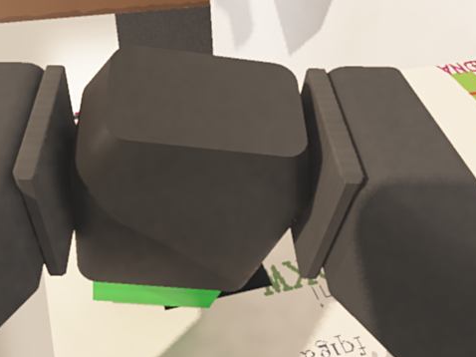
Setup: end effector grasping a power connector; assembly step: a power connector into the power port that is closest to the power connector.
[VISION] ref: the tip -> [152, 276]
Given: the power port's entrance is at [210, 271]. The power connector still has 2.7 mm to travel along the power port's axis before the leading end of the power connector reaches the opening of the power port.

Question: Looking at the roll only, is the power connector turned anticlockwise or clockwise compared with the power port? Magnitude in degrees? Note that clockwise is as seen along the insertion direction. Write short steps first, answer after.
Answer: Across its tip, its midline runs from [96, 272] to [208, 280]
Matched to the power port, that would run from [96, 288] to [205, 266]
So it's rolled about 16° clockwise
So: 16° clockwise
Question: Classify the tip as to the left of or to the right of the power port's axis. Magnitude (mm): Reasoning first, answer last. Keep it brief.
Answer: Tip at [152, 276], power port at [210, 271]
Gap along the axis ≈ 2.7 mm
Pushed straight in, it lands at [152, 284]
Its miss has a component of 55.3 px to the left
Scale that way ≈ 5.95 px/mm
Offset = 55.3 / 5.95 = 9.3 mm
So: 9.3 mm left
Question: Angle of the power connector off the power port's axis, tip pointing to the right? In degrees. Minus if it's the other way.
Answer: -6
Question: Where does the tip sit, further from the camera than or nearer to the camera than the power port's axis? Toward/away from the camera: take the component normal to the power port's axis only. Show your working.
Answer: Tip at [152, 276], power port at [210, 271]
Gap along the axis ≈ 2.7 mm
Pushed straight in, it lands at [152, 284]
Its miss has a component of 23.5 px nearer to the camera
Scale that way ≈ 5.26 px/mm
Offset = 23.5 / 5.26 = 4.5 mm
So: nearer
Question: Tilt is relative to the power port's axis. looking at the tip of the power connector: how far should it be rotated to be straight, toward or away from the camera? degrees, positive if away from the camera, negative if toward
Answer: -8°
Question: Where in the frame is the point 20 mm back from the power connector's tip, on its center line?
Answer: [169, 220]
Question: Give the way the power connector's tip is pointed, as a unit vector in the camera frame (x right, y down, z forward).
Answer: [-0.14, 0.52, 0.84]
